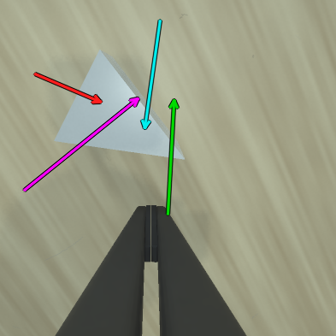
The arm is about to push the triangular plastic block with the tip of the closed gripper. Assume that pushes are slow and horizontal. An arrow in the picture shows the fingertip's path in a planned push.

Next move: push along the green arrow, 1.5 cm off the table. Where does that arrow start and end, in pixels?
From (167, 214) to (174, 100)

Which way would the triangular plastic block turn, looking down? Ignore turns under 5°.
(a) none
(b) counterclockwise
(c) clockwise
b
